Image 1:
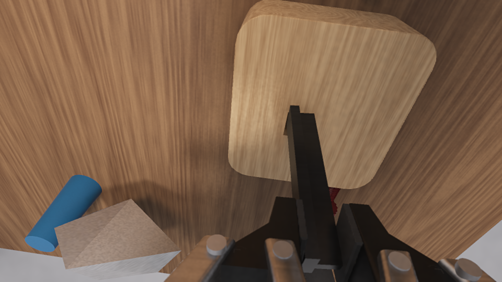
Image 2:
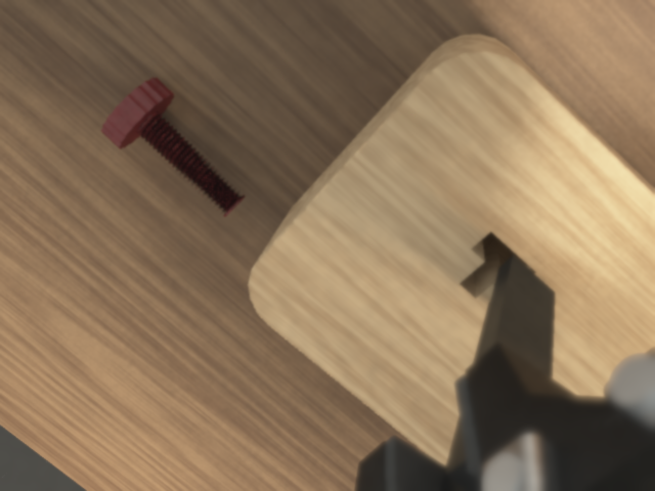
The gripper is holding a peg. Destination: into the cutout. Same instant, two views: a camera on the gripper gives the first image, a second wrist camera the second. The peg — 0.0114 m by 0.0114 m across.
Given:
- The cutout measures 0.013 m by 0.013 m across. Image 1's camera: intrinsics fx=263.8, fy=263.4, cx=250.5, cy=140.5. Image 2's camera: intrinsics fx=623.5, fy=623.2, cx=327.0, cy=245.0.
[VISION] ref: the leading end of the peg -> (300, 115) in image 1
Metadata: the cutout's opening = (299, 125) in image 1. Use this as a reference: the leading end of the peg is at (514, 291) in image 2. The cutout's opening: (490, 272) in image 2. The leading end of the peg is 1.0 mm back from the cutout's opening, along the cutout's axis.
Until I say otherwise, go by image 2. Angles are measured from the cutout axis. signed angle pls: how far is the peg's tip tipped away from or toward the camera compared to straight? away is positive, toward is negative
+5°
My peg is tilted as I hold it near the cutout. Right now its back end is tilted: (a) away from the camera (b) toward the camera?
b
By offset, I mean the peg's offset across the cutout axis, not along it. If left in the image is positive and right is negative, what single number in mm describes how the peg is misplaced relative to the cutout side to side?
-4 mm
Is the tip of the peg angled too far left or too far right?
Too far right
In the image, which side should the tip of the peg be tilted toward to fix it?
Left
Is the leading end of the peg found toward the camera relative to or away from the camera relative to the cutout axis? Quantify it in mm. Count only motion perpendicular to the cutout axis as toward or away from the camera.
5 mm away
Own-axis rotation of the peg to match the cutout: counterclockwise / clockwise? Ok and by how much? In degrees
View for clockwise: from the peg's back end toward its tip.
3° clockwise
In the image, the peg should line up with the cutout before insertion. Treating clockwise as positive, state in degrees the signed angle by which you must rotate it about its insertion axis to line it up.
+3°
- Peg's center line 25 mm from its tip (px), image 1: (306, 158)
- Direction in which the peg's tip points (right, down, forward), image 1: [0.04, -0.73, 0.68]
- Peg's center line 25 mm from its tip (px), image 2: (503, 349)
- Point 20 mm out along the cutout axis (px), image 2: (496, 321)
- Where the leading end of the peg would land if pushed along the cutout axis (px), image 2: (513, 288)
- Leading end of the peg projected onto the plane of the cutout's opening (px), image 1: (300, 114)
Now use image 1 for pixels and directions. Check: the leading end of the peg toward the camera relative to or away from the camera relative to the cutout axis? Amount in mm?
6 mm toward
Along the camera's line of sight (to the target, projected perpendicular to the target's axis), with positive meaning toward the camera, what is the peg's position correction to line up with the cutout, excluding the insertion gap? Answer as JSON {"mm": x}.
{"mm": -6}
